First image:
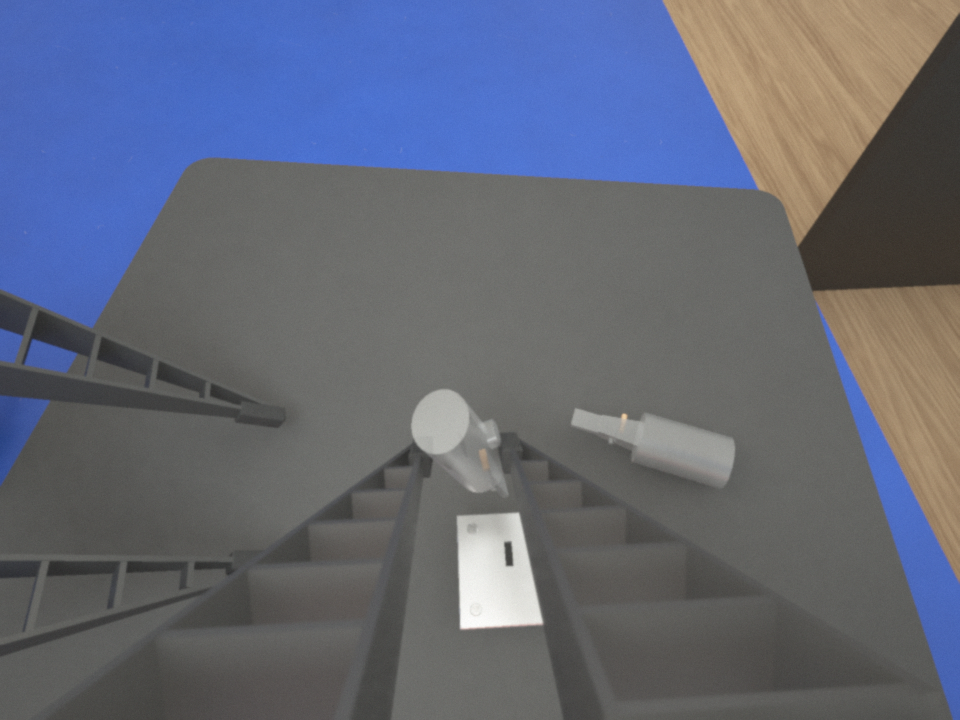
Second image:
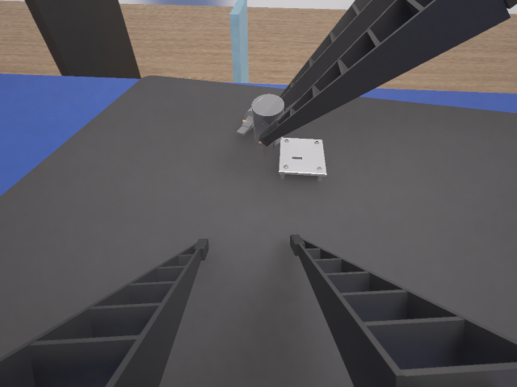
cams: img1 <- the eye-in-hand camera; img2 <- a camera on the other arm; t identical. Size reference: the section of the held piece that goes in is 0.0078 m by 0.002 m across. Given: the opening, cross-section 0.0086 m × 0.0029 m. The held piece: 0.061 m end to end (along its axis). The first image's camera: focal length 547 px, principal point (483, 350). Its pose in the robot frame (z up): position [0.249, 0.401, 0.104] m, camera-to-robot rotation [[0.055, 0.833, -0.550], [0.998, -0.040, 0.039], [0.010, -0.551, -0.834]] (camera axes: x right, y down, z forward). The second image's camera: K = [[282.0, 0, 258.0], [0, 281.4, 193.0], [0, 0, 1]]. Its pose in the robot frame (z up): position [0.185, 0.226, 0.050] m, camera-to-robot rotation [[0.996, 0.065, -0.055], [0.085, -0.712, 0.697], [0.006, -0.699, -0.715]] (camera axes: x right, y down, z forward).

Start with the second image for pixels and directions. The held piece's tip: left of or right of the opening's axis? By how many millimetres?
23.8 mm left

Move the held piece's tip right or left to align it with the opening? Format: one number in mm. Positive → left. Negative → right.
-23.8

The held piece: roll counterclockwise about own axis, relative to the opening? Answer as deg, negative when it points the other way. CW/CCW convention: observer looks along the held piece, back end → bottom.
10

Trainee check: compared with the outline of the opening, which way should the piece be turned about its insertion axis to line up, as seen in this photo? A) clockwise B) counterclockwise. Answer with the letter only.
A

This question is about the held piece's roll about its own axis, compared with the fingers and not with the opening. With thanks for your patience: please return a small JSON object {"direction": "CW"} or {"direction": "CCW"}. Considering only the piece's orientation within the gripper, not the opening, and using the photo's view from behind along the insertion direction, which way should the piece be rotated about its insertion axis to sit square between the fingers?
{"direction": "CW"}

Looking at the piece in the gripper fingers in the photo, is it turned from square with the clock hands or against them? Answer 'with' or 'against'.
against

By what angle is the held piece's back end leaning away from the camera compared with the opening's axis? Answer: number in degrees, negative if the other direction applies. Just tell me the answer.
-20

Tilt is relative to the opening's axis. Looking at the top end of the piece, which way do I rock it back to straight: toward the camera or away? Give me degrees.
Away from the camera, 20°
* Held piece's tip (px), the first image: (504, 488)
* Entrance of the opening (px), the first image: (508, 553)
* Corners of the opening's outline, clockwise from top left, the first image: (503, 541), (511, 541), (513, 566), (505, 566)
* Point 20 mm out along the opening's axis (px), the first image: (511, 538)
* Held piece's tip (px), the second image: (268, 155)
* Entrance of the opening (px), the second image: (297, 158)
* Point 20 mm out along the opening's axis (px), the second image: (299, 138)
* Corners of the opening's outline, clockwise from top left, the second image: (291, 156), (302, 157), (302, 159), (291, 158)
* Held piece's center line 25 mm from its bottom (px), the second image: (268, 138)
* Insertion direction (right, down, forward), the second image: [-0.01, 0.70, 0.72]
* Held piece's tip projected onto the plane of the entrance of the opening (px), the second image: (268, 156)
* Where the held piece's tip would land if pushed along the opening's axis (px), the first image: (504, 488)
